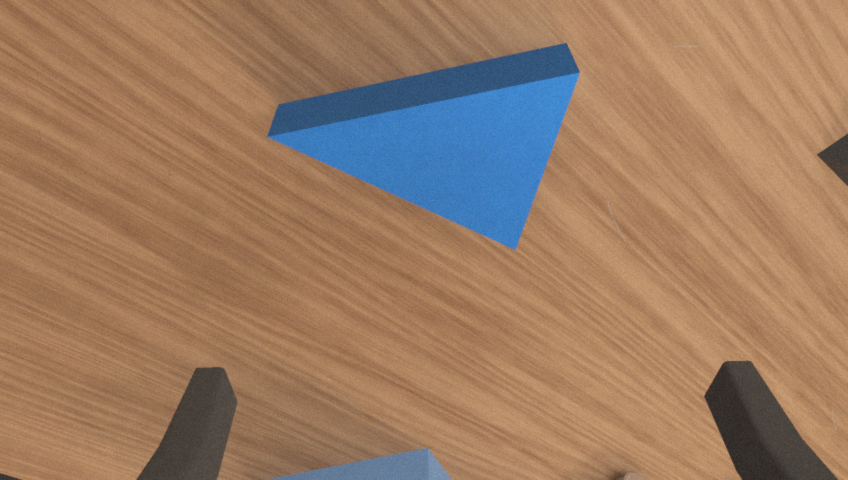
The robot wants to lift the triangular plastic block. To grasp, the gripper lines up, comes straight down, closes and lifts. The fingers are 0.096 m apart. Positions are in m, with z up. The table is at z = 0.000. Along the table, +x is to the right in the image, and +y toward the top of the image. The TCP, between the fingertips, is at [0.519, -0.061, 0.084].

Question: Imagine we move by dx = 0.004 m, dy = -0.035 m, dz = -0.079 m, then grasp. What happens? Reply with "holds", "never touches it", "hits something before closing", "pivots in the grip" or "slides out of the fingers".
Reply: never touches it

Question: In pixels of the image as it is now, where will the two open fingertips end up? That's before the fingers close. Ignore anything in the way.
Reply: [319, 245] and [600, 242]

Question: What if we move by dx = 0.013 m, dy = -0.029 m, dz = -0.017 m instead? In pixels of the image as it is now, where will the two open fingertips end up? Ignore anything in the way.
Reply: [321, 394] and [699, 389]

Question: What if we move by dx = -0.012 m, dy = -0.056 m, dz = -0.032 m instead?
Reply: [257, 401] and [572, 397]
